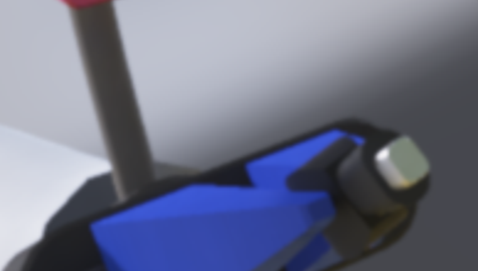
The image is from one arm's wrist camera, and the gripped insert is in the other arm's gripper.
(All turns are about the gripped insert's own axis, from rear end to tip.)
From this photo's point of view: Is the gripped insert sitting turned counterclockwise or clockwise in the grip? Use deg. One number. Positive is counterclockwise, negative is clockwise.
15

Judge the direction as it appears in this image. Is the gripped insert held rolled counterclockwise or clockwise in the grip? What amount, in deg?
counterclockwise, 15°

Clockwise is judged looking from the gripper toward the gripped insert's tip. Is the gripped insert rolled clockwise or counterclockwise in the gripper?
clockwise
